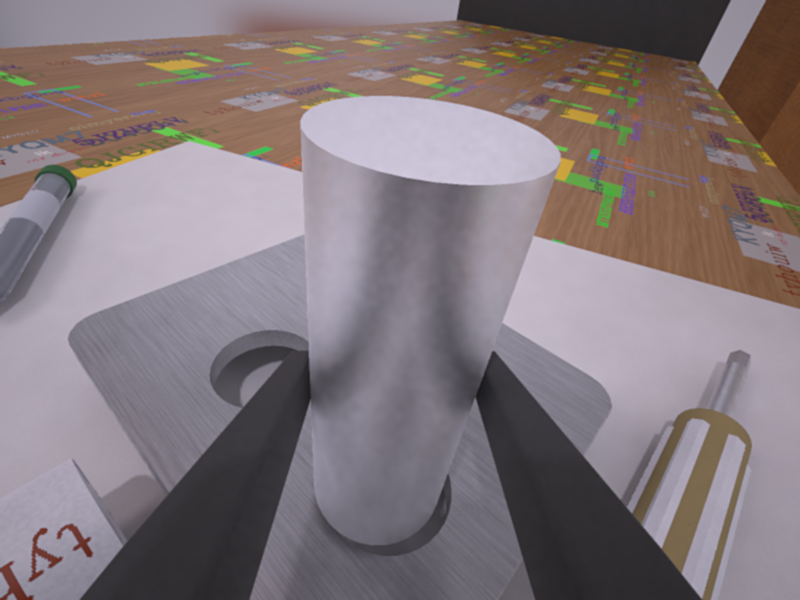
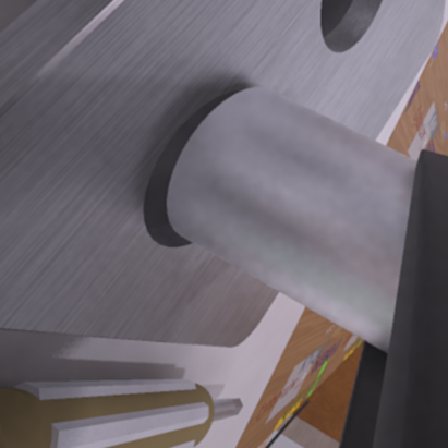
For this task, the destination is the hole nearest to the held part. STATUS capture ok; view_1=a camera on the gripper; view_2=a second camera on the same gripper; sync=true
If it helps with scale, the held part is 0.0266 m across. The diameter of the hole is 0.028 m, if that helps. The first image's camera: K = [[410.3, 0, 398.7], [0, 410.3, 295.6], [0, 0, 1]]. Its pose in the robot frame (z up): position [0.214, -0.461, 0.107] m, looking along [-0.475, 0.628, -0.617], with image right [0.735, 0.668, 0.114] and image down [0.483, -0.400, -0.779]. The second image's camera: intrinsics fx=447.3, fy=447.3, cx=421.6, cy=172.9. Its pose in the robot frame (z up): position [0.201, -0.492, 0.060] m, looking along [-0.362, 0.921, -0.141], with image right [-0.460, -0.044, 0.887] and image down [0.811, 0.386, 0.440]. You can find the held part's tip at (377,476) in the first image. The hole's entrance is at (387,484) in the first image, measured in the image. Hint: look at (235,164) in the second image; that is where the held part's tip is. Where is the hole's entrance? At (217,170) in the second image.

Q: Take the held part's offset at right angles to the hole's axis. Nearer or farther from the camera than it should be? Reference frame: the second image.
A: nearer
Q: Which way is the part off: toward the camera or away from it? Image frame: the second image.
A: Toward the camera, 1 mm.
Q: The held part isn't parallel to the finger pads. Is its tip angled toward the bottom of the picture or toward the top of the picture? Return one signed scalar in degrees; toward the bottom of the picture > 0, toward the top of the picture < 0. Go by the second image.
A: -6
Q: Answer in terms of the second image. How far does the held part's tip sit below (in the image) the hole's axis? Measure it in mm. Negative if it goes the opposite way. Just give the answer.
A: -2
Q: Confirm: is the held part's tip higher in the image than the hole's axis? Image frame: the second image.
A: Yes
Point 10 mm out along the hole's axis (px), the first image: (392,459)
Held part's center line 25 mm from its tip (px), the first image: (389,404)
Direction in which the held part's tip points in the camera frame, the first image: [-0.11, 0.78, 0.62]
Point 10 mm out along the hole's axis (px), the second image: (269,197)
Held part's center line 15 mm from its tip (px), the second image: (315,206)
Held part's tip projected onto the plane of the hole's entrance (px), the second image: (221,156)
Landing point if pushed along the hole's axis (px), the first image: (376,482)
